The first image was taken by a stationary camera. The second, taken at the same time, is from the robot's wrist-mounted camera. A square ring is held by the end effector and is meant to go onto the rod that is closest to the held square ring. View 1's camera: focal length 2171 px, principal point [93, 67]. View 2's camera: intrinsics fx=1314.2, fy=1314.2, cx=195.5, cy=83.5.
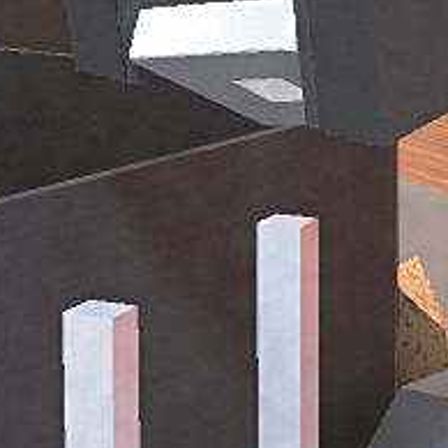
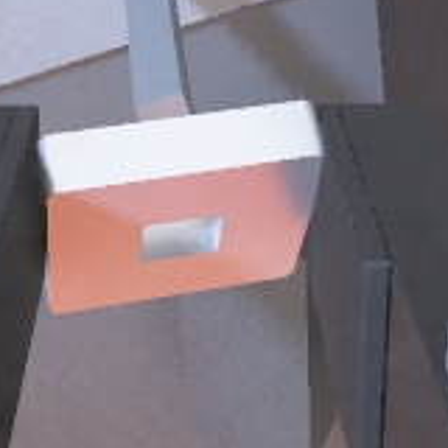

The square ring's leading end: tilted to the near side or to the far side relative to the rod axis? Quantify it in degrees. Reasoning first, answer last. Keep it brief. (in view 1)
If it were straight, the square ring would be seen about 81° from end-on
It's seen about 105° from end-on
Its rear end leans 105 - 81 = 24° to the far side, so its leading end points to the near side
Answer: Near side, 24°
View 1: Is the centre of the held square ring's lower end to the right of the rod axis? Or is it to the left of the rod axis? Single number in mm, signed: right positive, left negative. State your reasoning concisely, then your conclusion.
Leading end at [276, 90], rod at [288, 220]
Gap along the axis ≈ 18.3 mm
Pushed straight on, it lands at [277, 225]
Its miss has a component of 11.2 px left
Scale that way ≈ 7.45 px/mm
Offset = 11.2 / 7.45 = 1.5 mm
Answer: -1.5
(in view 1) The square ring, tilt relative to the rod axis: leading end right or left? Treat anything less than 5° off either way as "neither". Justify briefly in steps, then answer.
Leading end at [276, 90]
10 mm back along its center line: [290, 19]
If it were straight, that would be at [276, 15]
The difference has a component of 14.4 px right
At about 7.54 px/mm, that's 14.4 / 7.54 = 1.9 mm
Its rear end leans asin(1.9 / 10) = 11° that way, so its leading end points left
Answer: Left
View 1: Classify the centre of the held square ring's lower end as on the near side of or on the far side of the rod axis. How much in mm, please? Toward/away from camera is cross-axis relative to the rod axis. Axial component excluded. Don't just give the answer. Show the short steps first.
View 1: leading end at [276, 90], rod at [288, 220]
View 2: leading end at [169, 184], rod at [166, 119]
Let g be the gap along the axis, d the offset away from view 1's camera, and s the offset to the right in view 1
s ≈ -1.5 mm
In view 1 it looks 17.2 mm out along the axis: 0.98 g + 0.21 d = 17.2
In view 2 it looks -0.6 mm across the axis (right is positive): 0.6 d - 0.8 s = -0.6
Solving: g = 18.2 mm, d = -3.0 mm
Answer: Near side, 3.0 mm
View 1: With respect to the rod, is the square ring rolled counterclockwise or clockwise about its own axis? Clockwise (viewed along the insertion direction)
Clockwise
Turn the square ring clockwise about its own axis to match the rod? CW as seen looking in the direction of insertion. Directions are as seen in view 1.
No
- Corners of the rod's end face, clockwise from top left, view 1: [257, 222], [276, 214], [319, 218], [300, 227]
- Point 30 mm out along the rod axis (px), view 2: [185, 273]
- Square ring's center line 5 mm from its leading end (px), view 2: [177, 223]
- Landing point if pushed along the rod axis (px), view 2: [158, 98]
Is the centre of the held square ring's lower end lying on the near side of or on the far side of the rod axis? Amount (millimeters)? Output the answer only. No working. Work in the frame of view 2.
Near side, 3.3 mm
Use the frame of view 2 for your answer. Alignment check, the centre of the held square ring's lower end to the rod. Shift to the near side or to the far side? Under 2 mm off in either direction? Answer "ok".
Far side
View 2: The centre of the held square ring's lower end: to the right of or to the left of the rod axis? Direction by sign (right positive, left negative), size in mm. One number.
-0.6
